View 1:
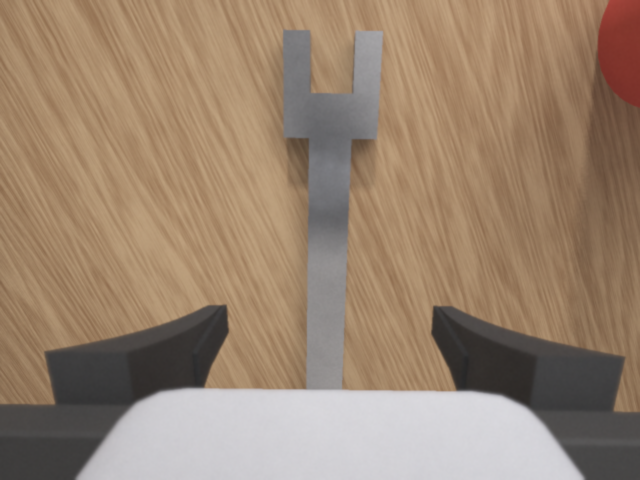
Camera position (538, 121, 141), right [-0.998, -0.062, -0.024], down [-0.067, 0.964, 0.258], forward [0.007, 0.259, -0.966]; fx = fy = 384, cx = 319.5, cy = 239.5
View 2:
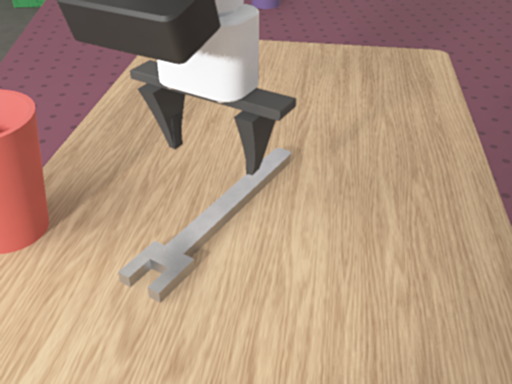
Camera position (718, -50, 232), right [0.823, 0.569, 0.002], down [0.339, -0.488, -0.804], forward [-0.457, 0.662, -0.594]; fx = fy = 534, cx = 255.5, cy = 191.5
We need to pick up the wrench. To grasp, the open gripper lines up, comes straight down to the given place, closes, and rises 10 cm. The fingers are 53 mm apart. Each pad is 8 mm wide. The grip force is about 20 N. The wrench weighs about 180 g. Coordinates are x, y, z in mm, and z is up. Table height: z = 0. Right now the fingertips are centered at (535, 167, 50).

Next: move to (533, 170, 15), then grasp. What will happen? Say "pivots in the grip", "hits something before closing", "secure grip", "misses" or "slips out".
misses
